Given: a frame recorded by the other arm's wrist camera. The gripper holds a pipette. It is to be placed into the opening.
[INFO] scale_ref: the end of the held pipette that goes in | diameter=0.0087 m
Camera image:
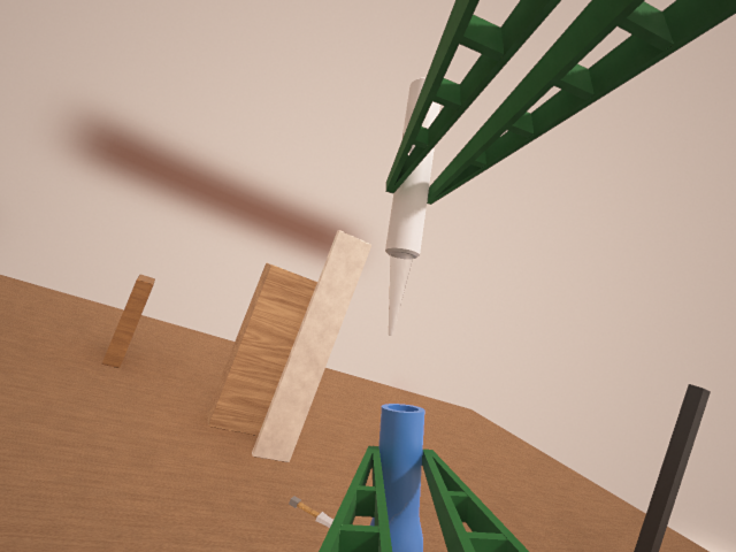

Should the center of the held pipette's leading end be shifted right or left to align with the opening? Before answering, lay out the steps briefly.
Tip at [390, 335], opening at [403, 408]
Gap along the axis ≈ 22.9 mm
Pushed straight in, it lands at [386, 400]
Its miss has a component of 17.3 px left
Scale that way ≈ 2.94 px/mm
Offset = 17.3 / 2.94 = 5.9 mm
=> right
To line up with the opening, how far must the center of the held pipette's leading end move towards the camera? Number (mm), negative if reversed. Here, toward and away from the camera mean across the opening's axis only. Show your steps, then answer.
Tip at [390, 335], opening at [403, 408]
Gap along the axis ≈ 22.9 mm
Pushed straight in, it lands at [386, 400]
Its miss has a component of 6.5 px farther from the camera
Scale that way ≈ 0.53 px/mm
Offset = 6.5 / 0.53 = 12.3 mm
=> 12.3
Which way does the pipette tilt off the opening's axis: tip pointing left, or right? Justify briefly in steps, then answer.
Tip at [390, 335]
50 mm back along its center line: [409, 205]
If it were straight, that would be at [399, 202]
The difference has a component of 9.9 px right
At about 2.64 px/mm, that's 9.9 / 2.64 = 3.8 mm
Its back end leans asin(3.8 / 50) = 4° that way, so its tip points left
=> left
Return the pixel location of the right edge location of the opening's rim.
[418, 409]
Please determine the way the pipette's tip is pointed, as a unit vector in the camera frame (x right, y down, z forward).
[-0.15, 0.97, -0.17]
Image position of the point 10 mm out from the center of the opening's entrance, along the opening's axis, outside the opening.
[405, 377]
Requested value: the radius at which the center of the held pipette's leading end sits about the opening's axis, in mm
13.6 mm
